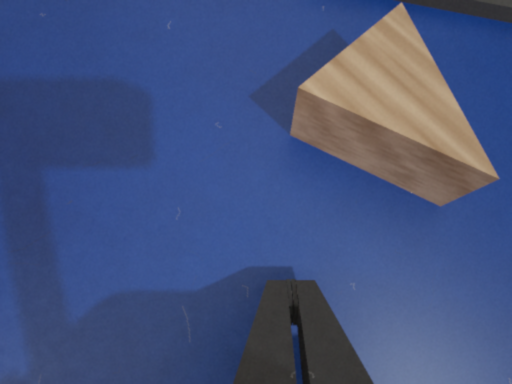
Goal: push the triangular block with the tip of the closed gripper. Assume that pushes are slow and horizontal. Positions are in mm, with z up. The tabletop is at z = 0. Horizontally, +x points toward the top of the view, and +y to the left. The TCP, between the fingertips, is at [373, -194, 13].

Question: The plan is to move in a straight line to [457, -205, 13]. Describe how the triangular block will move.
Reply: It slides, and turns clockwise by about 35° (seen from above).
